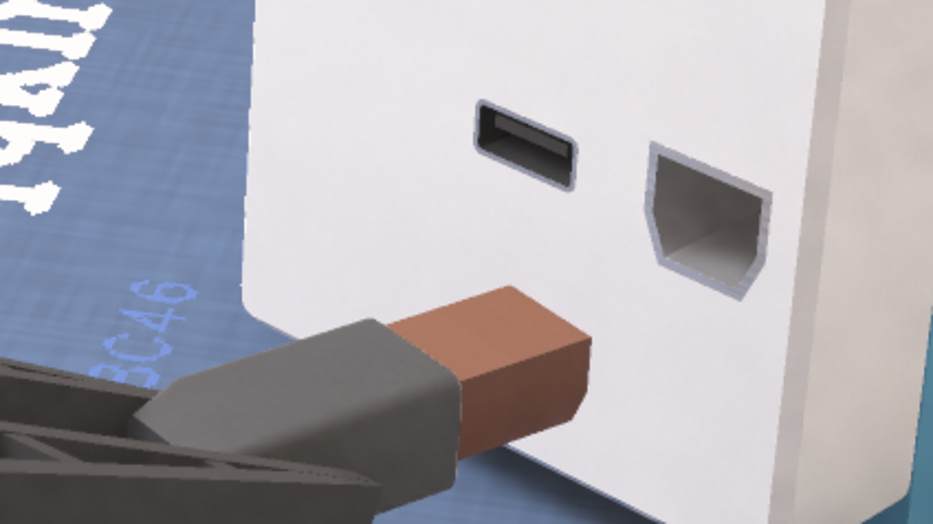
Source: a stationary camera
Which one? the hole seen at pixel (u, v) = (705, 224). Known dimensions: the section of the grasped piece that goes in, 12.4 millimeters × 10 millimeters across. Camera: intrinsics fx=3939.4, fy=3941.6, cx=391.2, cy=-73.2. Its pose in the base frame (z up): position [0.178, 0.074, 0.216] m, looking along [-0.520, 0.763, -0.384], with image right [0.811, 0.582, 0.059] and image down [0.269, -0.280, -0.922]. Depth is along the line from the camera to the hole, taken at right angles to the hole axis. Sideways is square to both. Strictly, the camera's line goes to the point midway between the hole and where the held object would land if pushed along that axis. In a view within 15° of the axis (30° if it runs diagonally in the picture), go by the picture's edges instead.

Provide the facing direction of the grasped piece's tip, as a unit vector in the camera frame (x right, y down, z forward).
[0.79, -0.20, 0.57]
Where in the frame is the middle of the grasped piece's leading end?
[549, 355]
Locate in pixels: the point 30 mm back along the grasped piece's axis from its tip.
[298, 440]
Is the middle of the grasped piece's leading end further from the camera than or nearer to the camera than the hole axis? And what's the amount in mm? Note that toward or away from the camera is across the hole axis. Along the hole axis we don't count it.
Further, 9.2 mm
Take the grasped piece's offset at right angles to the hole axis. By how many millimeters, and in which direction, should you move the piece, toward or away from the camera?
9.2 mm toward the camera
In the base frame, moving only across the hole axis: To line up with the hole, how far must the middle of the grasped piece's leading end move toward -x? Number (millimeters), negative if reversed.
-3.8
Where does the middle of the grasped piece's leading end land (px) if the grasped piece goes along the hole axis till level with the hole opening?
[666, 296]
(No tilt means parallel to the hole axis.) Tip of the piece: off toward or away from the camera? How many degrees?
Toward, 8.1°
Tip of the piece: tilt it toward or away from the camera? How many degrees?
Away, 8.1°
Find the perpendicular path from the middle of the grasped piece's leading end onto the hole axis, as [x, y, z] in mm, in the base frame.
[3.8, -0.4, 9.6]
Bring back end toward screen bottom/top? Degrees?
Toward screen bottom, 6.4°
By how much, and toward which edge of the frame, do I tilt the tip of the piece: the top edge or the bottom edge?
6.4° toward the top edge
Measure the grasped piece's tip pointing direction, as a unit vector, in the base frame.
[0.29, 0.96, 0.01]
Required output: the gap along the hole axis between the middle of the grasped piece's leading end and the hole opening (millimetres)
18.2 mm
